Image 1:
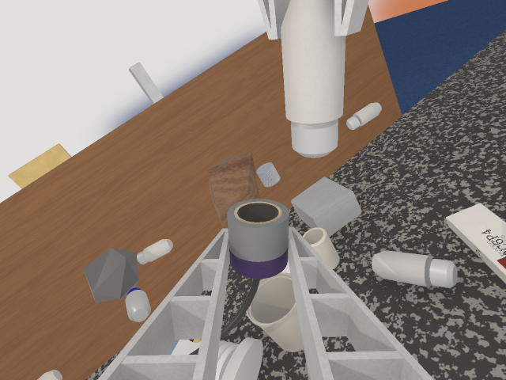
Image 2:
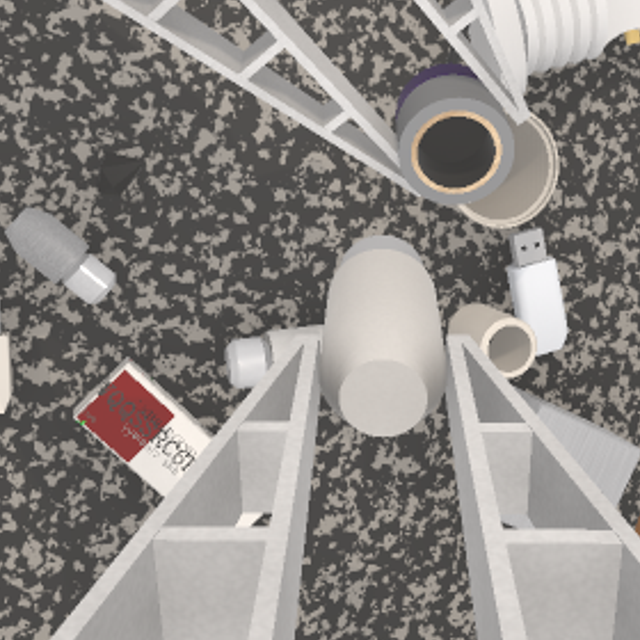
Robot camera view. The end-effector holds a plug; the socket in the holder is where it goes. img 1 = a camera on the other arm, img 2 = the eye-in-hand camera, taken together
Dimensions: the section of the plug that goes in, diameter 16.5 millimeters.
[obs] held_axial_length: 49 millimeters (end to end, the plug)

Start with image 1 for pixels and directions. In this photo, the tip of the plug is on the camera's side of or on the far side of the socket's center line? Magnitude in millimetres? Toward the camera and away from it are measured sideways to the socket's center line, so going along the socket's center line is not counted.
far side, 3.1 mm
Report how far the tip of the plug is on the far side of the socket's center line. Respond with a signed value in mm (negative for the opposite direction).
3.1
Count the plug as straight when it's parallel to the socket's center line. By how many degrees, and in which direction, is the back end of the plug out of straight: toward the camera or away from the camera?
7°, toward the camera
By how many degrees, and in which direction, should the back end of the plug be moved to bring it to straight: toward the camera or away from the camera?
7°, away from the camera
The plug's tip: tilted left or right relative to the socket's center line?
right
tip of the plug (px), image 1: (314, 151)
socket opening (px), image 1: (257, 212)
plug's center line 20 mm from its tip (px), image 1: (313, 96)
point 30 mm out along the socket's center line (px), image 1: (256, 138)
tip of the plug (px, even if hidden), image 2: (381, 270)
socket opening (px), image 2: (456, 153)
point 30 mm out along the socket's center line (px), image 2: (469, 218)
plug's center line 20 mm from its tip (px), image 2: (382, 313)
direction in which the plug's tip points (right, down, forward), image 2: [0.03, -0.33, 0.94]
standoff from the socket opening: 24.6 mm
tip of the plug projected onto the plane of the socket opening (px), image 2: (380, 212)
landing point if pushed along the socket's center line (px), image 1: (311, 210)
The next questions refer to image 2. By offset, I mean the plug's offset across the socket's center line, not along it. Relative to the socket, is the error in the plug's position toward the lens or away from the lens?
Away from the lens
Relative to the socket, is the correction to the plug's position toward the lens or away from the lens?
Toward the lens
